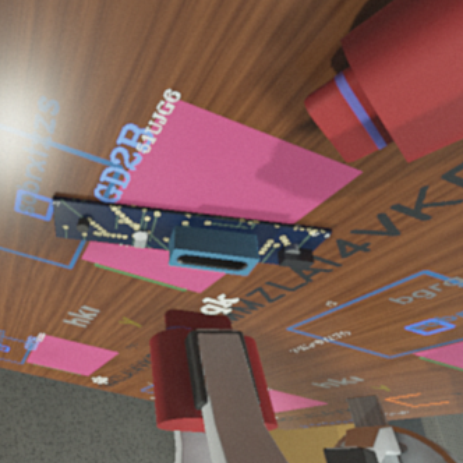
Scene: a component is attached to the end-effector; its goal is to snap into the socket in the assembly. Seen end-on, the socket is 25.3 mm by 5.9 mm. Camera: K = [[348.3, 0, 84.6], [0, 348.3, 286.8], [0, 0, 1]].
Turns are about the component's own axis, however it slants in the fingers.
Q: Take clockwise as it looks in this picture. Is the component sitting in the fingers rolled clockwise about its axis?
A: yes
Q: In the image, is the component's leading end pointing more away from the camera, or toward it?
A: away
